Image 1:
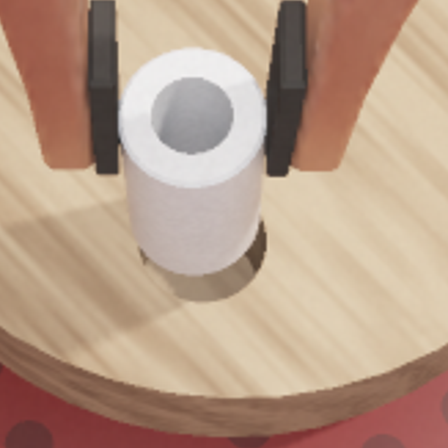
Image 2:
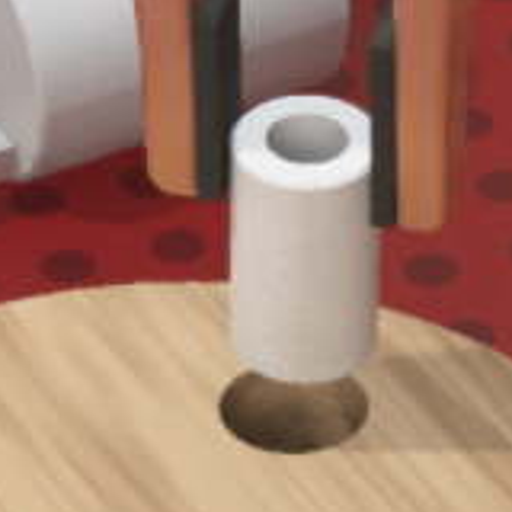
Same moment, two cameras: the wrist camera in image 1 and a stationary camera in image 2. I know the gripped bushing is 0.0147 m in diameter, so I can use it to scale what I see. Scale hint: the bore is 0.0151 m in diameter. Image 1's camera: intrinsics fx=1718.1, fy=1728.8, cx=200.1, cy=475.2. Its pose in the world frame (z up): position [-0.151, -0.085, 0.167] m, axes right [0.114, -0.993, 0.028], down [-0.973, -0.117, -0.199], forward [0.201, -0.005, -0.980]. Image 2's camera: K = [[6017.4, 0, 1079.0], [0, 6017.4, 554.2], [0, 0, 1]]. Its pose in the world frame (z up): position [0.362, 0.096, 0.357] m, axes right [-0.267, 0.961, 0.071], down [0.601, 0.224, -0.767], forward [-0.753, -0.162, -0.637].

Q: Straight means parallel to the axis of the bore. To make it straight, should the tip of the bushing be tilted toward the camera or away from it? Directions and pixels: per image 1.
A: The tip should be tilted 2° away from the camera.
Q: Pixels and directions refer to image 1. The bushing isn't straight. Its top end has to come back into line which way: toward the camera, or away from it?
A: toward
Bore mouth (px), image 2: (293, 407)
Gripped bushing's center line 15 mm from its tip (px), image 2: (306, 219)
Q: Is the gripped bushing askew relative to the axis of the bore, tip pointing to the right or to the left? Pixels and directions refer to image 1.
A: Right
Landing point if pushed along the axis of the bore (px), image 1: (192, 240)
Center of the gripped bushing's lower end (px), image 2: (304, 335)
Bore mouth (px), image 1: (202, 240)
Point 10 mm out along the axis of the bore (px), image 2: (292, 328)
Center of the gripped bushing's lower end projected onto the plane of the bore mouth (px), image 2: (305, 408)
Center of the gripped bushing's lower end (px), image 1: (194, 212)
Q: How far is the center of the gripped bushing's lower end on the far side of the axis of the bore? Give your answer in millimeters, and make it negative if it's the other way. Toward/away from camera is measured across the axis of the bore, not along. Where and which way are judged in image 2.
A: -0.3
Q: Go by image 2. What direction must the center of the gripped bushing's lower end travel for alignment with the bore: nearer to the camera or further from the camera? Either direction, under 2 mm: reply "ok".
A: ok
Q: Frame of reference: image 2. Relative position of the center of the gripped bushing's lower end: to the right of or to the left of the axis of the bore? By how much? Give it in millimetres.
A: Right, 1.1 mm
